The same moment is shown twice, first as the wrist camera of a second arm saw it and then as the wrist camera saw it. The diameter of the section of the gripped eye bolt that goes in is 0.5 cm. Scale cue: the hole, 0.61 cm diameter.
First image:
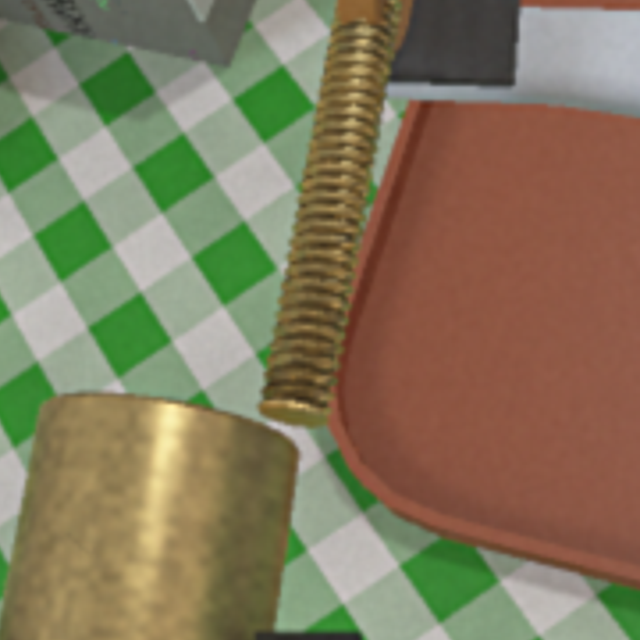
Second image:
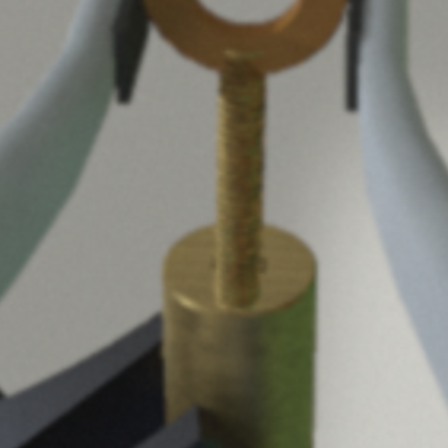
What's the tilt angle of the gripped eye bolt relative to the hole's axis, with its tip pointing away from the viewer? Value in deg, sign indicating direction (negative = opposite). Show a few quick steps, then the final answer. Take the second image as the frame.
If it were straight, the gripped eye bolt would be seen about 51° from end-on
It's seen about 49° from end-on
Its back end leans 51 - 49 = 2° toward the viewer, so its tip points away from the viewer
Final answer: 2
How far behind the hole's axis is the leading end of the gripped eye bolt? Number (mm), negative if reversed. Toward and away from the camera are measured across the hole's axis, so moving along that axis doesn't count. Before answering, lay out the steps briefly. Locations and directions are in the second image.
The second image: tip at (237, 298), hole at (239, 264)
The first image: tip at (292, 418), hole at (170, 428)
Let g be the gap along the axis, d the offset away from the second image's camera, and s the offset to the right in the second image
s ≈ -0.3 mm
In the second image it looks -3.5 mm out along the axis: 0.79 g + 0.61 d = -3.5
In the first image it looks 7.8 mm across the axis (right is positive): -0.98 d + 0.19 s = 7.8
Solving: g = 1.8 mm, d = -8.0 mm
Final answer: -8.0
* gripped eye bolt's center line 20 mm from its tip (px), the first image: (343, 145)
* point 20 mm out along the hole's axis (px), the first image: (218, 153)
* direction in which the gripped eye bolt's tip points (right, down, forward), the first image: [-0.18, 0.86, -0.48]
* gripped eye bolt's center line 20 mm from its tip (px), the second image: (241, 144)
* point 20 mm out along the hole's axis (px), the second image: (238, 111)
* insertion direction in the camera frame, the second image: [0.01, 0.87, 0.49]
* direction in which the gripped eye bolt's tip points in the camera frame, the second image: [-0.01, 0.85, 0.52]
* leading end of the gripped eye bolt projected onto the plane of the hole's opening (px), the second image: (237, 310)
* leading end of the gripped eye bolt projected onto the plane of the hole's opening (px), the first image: (289, 442)
